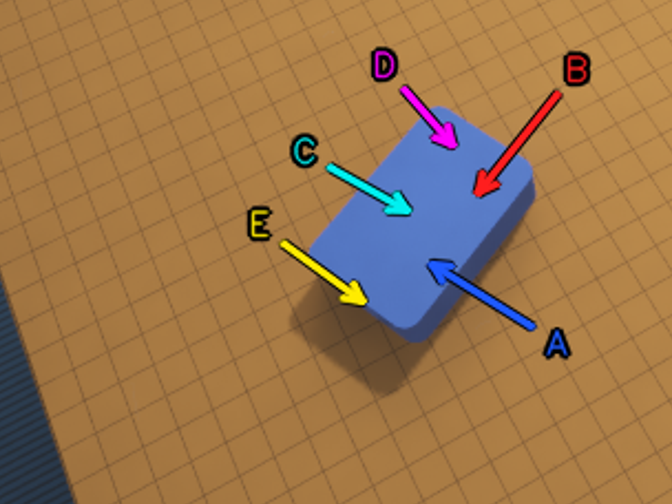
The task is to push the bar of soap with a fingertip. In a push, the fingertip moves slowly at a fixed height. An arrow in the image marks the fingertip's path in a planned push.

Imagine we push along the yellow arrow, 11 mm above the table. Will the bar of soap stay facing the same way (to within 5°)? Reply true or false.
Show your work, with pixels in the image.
The push goes from (283, 243) to (362, 301).
In the image, it goes mostly right.
The center of mass is at (427, 222).
The push's line passes below the center of mass.
Pushing right, below the center of mass, turns it counterclockwise.
Answer: false
